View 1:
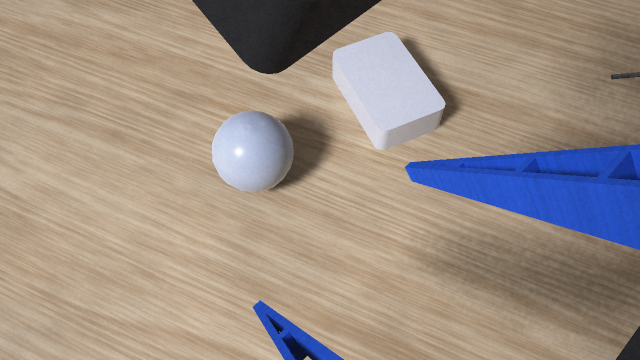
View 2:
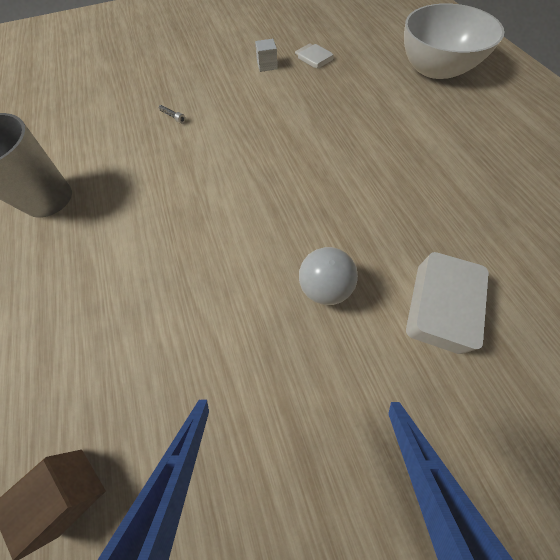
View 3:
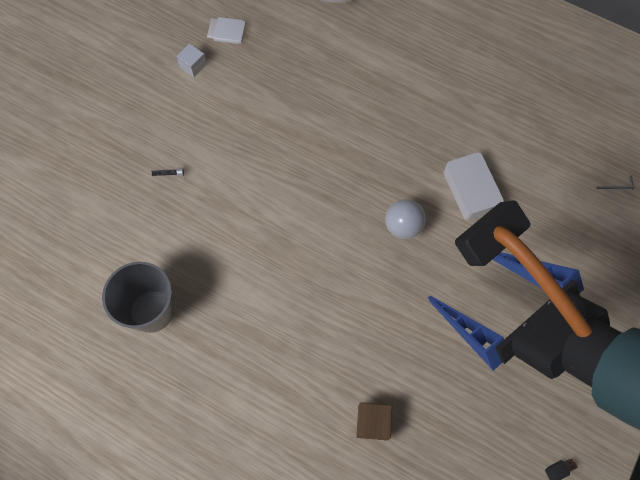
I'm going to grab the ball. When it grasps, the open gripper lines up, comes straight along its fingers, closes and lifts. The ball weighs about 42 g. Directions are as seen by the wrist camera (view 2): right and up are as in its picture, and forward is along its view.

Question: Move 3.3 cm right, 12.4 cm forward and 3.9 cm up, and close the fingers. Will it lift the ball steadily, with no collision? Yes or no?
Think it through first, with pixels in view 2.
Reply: Open fingertips: (280, 300) and (371, 300)
Their height above the table: 1.3 cm
Way in: clear.
The fingers overlap it by 1.3 cm from their tips.
They only catch its edge, so the first finger pushes it aside.
Answer: No

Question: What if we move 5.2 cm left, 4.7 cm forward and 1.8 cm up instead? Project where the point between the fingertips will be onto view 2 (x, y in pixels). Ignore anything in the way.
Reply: (209, 343)

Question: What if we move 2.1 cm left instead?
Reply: (252, 406)
